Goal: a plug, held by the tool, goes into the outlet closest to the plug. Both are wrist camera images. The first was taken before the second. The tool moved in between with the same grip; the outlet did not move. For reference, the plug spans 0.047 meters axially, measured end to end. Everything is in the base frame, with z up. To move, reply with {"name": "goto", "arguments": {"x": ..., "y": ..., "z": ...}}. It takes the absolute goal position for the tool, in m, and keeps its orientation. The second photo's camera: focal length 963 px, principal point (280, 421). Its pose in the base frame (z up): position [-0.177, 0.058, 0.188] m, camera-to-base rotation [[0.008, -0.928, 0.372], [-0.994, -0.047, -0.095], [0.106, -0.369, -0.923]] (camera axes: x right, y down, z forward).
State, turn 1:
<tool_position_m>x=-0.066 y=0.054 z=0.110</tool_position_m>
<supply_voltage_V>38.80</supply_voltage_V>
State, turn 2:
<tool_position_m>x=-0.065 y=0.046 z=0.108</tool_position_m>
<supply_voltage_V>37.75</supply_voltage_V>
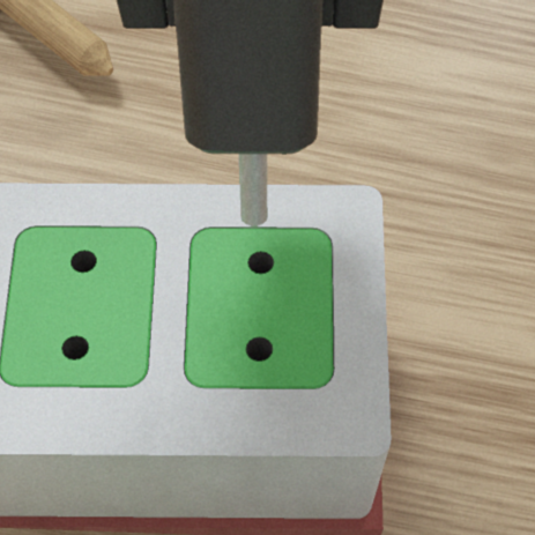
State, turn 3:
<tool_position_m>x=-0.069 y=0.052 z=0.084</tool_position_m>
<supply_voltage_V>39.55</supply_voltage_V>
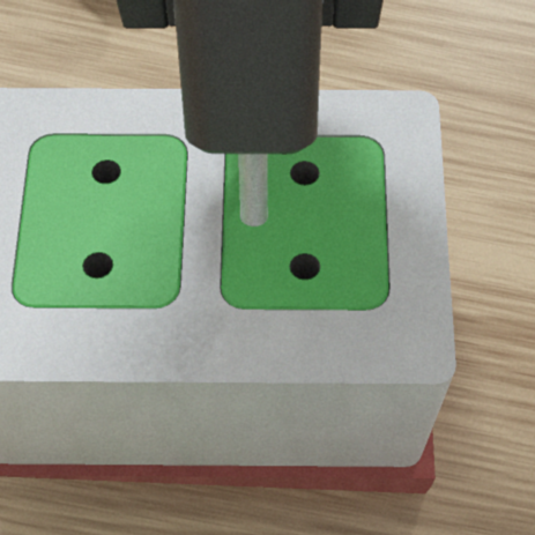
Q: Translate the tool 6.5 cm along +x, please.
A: {"name": "goto", "arguments": {"x": -0.004, "y": 0.052, "z": 0.084}}
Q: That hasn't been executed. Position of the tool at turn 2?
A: x=-0.065 y=0.046 z=0.108
